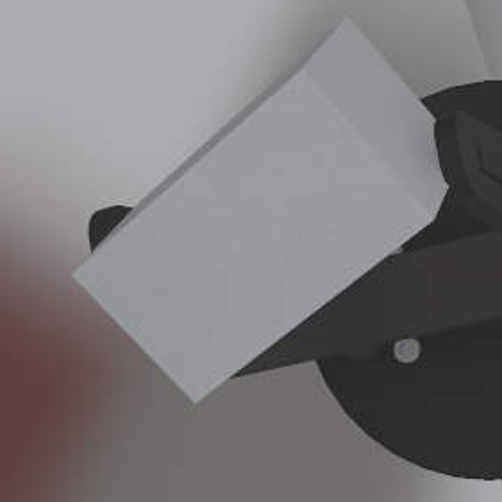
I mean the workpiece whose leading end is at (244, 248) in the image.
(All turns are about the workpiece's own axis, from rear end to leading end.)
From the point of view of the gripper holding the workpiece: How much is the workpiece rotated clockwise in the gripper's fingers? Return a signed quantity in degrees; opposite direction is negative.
+23.3
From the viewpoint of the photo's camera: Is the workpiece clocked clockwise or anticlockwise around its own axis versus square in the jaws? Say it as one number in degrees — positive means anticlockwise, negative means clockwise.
+23.3
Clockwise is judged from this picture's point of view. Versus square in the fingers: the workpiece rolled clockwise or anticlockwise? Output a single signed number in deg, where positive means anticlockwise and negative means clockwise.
+23.3
